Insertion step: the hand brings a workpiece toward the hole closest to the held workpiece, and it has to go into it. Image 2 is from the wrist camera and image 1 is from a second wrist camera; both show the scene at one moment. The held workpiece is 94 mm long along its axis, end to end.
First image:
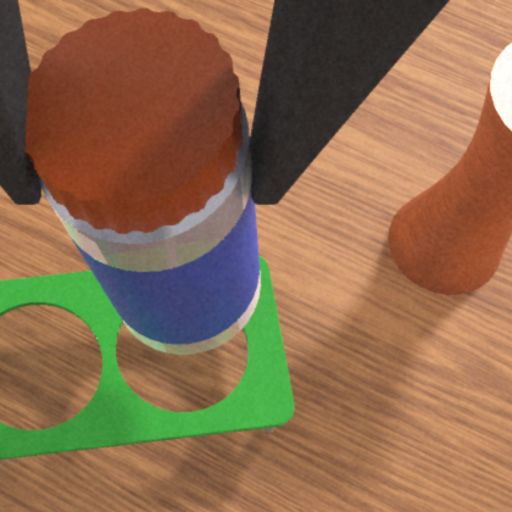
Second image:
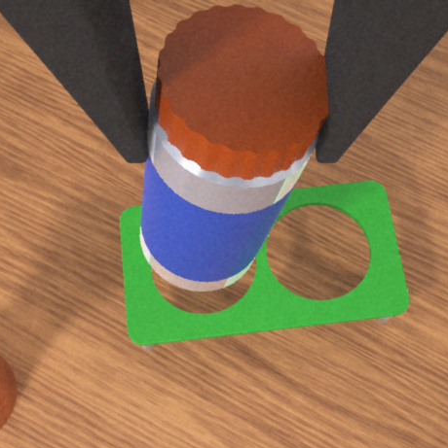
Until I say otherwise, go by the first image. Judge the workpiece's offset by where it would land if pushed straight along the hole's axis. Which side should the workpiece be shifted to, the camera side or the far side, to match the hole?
The camera side, 5.2 mm.
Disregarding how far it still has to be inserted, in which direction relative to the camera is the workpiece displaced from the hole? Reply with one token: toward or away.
away
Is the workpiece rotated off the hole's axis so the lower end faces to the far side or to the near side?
Far side
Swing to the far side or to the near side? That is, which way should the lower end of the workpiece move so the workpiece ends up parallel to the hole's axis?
Near side
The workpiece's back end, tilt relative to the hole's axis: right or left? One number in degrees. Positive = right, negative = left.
-10
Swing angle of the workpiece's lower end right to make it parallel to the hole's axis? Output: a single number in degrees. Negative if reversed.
-10
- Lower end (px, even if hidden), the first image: (187, 286)
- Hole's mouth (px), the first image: (182, 347)
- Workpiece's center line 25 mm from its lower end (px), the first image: (176, 253)
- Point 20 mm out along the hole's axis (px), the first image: (184, 327)
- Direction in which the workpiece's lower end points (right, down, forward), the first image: [0.17, 0.27, 0.95]
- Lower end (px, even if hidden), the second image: (198, 238)
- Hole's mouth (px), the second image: (203, 263)
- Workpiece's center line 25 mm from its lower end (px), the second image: (207, 208)
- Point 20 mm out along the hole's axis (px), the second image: (201, 246)
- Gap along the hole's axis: 41.9 mm
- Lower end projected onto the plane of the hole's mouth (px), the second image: (203, 274)
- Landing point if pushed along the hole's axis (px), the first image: (181, 333)
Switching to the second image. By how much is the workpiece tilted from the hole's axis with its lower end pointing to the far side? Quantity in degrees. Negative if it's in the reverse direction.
0
